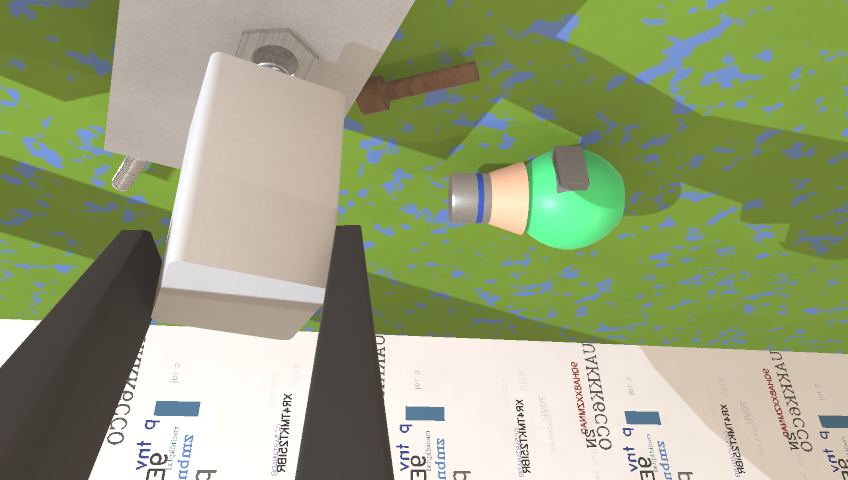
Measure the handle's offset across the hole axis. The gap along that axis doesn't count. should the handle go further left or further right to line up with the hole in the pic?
further right
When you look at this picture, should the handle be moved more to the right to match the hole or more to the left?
right
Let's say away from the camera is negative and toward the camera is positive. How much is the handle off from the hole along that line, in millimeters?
+1.9 mm
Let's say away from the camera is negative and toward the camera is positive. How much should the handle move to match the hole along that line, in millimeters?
-1.9 mm
